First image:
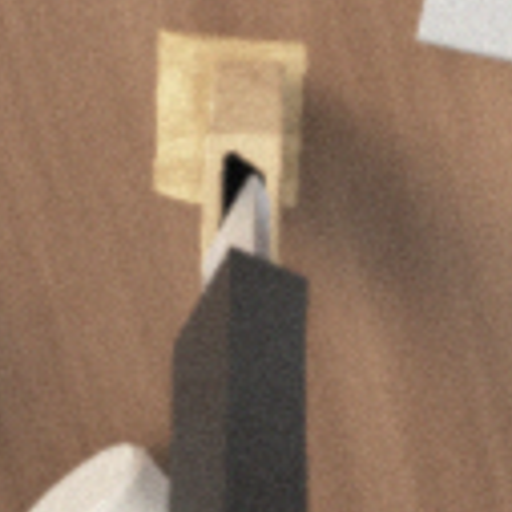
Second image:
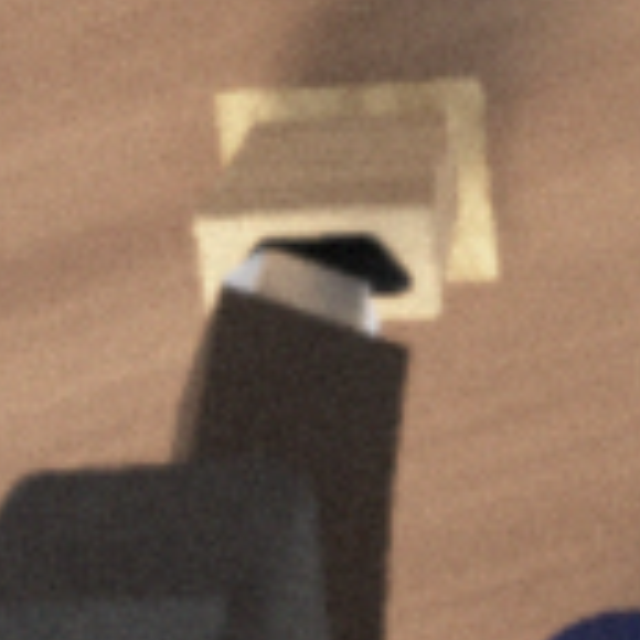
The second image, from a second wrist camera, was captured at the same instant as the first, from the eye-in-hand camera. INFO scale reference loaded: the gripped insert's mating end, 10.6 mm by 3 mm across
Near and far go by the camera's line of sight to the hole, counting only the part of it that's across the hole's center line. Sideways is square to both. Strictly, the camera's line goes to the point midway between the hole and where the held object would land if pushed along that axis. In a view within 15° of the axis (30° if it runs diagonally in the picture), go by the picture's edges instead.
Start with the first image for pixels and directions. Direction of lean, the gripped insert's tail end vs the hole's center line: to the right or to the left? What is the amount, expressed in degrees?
1 degree right
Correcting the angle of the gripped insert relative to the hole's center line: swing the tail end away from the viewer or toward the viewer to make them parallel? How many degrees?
4 degrees toward
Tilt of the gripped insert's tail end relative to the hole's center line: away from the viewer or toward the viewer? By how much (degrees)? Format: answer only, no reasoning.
4 degrees away
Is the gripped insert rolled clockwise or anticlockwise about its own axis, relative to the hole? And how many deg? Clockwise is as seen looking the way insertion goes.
25 degrees clockwise
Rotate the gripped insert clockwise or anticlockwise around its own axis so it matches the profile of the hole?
Anticlockwise
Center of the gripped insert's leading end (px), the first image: (241, 220)
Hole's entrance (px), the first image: (242, 208)
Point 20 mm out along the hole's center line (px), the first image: (237, 301)
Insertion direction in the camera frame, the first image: [-0.10, -0.26, 0.96]
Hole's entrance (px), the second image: (319, 267)
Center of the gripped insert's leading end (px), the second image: (308, 285)
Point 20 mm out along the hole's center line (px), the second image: (277, 381)
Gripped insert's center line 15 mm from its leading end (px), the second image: (296, 365)
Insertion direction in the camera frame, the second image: [-0.02, -0.40, 0.92]
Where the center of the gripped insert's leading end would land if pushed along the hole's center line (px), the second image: (315, 267)
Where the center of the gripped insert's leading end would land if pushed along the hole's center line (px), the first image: (242, 205)
